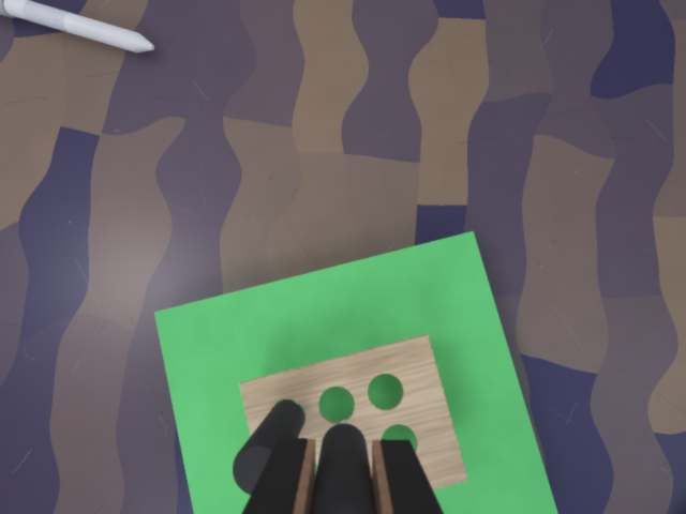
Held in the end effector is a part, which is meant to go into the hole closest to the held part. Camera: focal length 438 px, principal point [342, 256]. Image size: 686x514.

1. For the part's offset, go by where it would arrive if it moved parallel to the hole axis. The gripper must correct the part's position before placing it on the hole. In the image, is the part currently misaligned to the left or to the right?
To the right
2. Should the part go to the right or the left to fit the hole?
It should go to the left.
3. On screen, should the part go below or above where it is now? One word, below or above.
above
